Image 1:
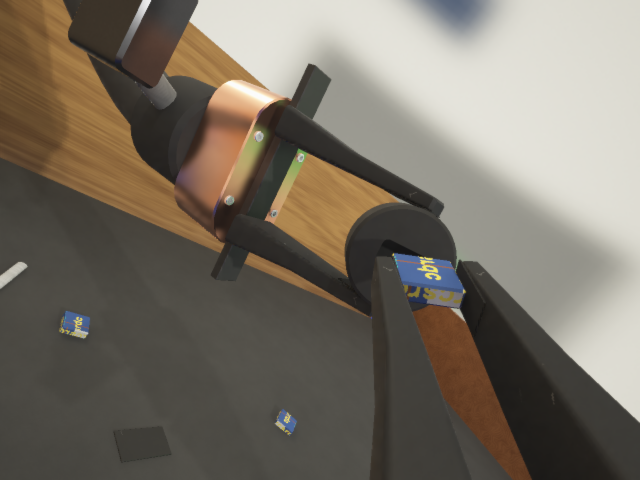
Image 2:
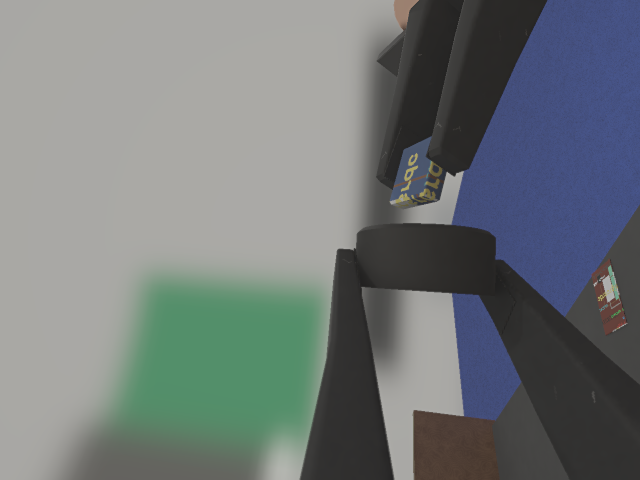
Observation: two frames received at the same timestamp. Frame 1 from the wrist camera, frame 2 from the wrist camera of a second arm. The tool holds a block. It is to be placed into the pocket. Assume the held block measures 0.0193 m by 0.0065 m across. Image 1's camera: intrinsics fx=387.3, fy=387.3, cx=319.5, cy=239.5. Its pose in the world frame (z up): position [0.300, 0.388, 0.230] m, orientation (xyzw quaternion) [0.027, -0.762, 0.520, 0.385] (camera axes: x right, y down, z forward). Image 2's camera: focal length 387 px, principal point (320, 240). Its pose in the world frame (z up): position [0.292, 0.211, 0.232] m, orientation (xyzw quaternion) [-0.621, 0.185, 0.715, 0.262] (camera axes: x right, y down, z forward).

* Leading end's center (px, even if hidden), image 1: (419, 264)
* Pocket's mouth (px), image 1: (406, 261)
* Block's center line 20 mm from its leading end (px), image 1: (429, 294)
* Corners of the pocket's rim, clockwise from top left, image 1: (385, 237), (438, 264), (426, 284), (374, 258)
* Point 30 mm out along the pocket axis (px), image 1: (425, 283)
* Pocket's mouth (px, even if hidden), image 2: (419, 233)
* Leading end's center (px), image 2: (412, 203)
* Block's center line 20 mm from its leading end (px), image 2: (427, 146)
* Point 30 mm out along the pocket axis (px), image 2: (423, 140)
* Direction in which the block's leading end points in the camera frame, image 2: [-0.28, 0.94, -0.17]
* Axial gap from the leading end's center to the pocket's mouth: 9.8 mm
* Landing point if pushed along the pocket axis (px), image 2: (411, 233)
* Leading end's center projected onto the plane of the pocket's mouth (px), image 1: (413, 258)

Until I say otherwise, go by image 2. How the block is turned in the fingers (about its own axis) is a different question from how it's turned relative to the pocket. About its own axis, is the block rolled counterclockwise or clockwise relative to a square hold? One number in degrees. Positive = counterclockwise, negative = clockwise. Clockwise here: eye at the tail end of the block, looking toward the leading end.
-3

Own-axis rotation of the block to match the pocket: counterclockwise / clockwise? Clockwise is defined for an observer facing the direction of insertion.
Clockwise

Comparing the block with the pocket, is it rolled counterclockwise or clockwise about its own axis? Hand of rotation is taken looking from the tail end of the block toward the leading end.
Counterclockwise

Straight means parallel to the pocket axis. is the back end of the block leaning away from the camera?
yes

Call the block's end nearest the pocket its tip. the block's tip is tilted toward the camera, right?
yes

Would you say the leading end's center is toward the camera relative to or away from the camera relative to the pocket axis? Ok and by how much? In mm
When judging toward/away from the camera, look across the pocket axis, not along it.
Away, 1.3 mm

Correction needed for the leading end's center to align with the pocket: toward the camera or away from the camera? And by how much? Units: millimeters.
Toward, 1.3 mm

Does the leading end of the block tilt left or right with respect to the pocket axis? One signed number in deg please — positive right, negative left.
-11

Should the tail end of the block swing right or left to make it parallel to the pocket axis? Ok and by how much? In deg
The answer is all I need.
Left, 11°

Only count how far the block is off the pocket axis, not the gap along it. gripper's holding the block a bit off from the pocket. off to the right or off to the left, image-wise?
to the left
